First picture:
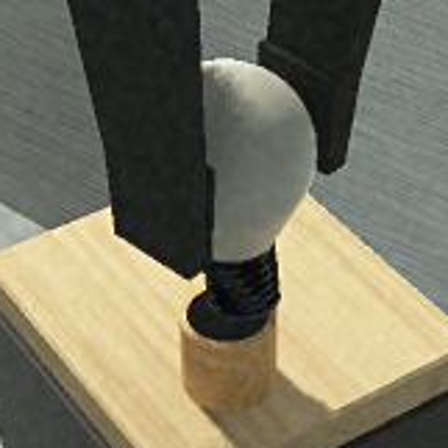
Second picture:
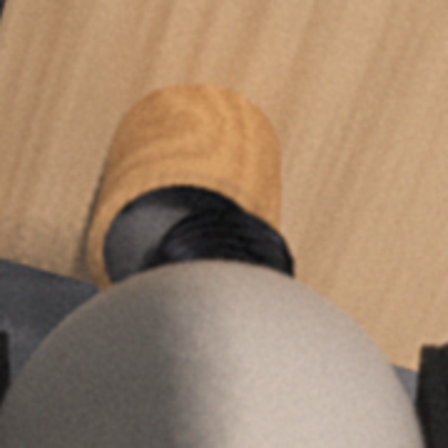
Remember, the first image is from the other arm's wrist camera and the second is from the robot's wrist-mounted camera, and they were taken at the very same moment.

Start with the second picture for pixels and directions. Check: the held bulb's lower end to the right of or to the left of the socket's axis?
right

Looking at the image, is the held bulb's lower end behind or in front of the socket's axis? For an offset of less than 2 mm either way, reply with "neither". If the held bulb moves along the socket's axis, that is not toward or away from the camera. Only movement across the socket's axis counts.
neither

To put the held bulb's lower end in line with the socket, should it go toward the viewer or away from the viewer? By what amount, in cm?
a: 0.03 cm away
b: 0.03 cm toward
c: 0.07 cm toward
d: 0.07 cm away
c

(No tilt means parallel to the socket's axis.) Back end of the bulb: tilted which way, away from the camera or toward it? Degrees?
Toward the camera, 8.0°

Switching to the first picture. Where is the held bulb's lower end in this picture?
(244, 300)

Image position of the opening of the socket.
(227, 313)

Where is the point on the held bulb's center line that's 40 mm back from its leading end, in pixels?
(219, 113)

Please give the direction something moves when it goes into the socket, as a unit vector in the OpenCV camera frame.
[0.01, 0.74, 0.67]

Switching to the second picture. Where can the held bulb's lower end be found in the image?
(222, 271)

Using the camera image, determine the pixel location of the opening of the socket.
(183, 254)

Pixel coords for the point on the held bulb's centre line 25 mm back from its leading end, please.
(210, 432)

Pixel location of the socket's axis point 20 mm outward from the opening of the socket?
(164, 403)

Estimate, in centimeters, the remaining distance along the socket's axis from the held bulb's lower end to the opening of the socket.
0.10 cm

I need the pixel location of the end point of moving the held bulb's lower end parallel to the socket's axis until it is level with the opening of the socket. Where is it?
(222, 264)

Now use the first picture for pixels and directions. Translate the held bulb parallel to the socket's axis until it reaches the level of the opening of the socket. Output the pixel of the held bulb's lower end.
(244, 305)
